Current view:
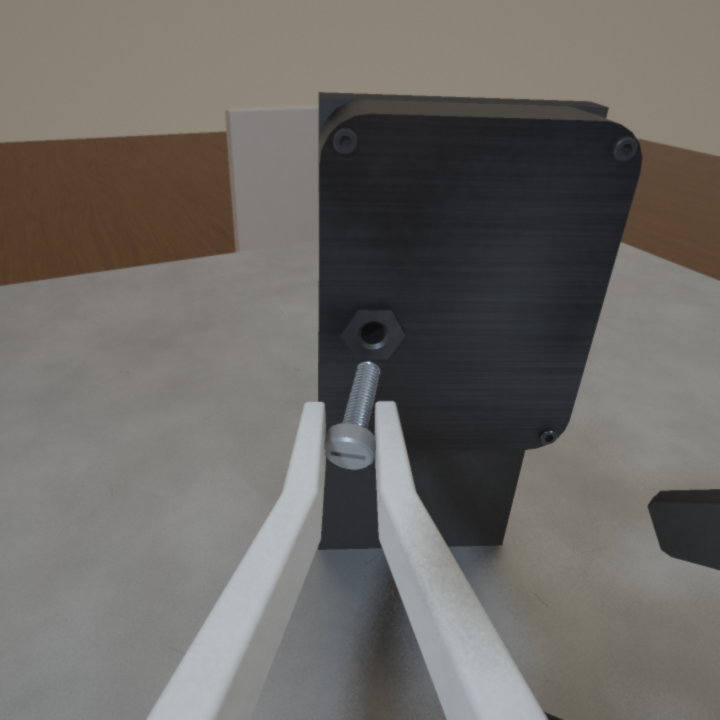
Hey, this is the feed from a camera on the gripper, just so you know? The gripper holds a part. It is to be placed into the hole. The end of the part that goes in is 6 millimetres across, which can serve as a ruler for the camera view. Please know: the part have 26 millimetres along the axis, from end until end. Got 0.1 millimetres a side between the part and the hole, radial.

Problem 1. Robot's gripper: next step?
Swing the part's rear end 16° right and 12° closer to the camera, pivoting on its tip. Shift the part 2 mm right and 7 mm closer to the camera. Then guide it straight in.
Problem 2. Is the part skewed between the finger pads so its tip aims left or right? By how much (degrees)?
Right, 11°
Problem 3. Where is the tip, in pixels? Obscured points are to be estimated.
(368, 369)
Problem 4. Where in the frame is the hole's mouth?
(373, 335)
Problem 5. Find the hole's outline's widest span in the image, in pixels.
25 px
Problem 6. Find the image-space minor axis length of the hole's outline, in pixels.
22 px
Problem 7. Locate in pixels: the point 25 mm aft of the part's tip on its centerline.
(348, 451)
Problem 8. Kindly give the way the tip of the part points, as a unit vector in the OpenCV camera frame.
[0.19, -0.69, 0.70]
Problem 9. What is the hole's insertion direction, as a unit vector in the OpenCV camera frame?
[-0.06, -0.51, 0.86]
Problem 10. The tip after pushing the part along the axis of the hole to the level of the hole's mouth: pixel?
(367, 359)
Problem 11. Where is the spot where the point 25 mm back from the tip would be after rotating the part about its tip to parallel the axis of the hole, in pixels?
(377, 433)
